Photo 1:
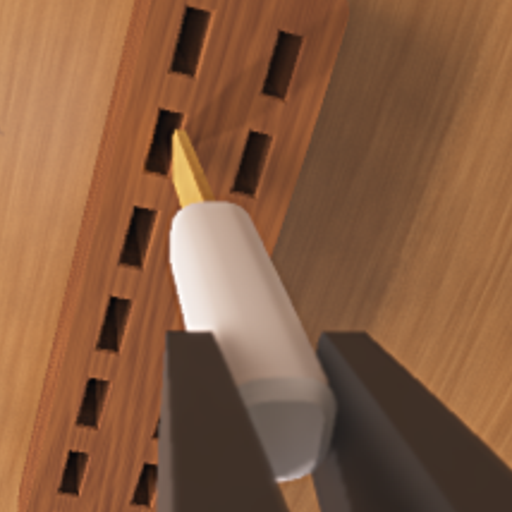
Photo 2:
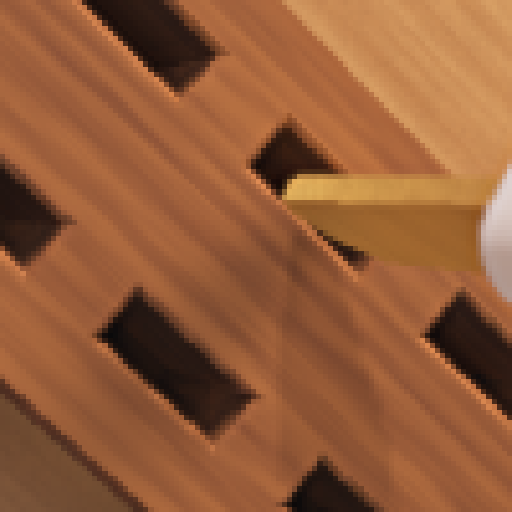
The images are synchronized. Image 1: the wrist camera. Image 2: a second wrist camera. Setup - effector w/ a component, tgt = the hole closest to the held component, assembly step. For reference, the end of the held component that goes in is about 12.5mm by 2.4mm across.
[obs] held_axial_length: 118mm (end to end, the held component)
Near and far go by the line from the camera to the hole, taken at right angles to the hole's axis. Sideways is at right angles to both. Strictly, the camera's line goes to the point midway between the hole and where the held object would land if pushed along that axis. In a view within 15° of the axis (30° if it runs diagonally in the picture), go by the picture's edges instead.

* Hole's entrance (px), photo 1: (164, 143)
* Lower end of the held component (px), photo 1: (175, 146)
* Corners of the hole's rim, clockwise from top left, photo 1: (160, 109), (185, 114), (168, 176), (144, 171)
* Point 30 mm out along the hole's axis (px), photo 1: (178, 184)
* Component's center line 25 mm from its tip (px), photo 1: (188, 180)
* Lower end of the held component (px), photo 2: (313, 219)
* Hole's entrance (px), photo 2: (324, 199)
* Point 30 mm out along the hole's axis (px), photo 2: (443, 201)
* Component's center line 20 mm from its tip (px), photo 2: (387, 223)
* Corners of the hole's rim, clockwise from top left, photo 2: (288, 122), (398, 231), (361, 275), (249, 166)
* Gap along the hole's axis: 1.3 mm
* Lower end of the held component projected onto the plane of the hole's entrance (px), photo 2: (309, 219)
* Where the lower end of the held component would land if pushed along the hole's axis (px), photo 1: (175, 145)
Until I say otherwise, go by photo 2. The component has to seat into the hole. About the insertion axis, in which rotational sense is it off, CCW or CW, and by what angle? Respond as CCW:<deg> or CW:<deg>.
CCW:13
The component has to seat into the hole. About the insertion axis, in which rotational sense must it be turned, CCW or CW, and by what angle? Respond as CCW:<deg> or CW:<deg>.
CW:13
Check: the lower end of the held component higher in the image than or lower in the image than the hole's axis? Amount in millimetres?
2.1 mm lower
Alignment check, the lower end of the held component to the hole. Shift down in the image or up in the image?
Up
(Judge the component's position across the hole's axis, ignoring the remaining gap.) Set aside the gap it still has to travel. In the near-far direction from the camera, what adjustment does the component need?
Move it farther from the camera.
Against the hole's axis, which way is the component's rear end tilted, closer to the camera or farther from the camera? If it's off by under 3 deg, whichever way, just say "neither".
neither
